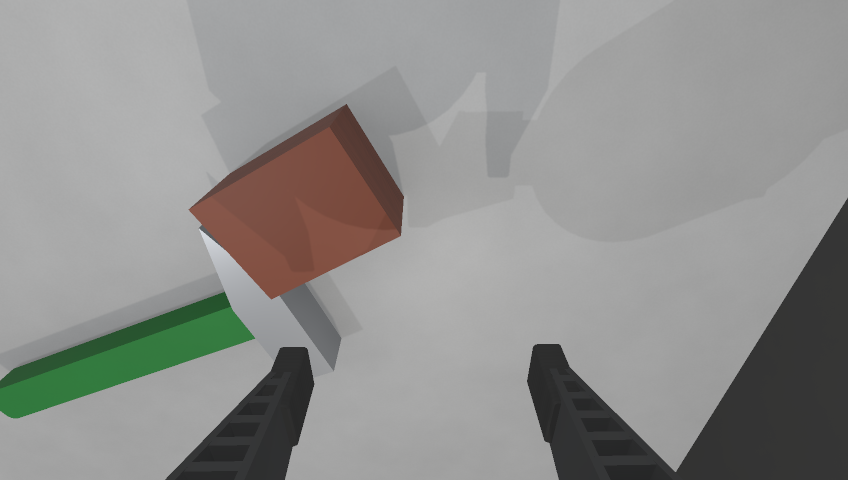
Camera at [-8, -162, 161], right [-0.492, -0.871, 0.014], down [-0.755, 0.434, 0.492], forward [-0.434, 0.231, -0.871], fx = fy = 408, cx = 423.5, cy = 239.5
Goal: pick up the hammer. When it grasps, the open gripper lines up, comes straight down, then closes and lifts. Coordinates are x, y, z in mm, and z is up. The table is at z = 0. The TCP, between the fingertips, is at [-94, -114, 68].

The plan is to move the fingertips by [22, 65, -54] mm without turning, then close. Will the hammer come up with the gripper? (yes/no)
yes

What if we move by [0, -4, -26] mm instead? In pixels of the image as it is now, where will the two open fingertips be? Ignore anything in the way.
[336, 309] and [523, 307]

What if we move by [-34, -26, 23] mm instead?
[437, 468] and [676, 464]

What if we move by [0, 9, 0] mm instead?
[290, 376] and [504, 373]
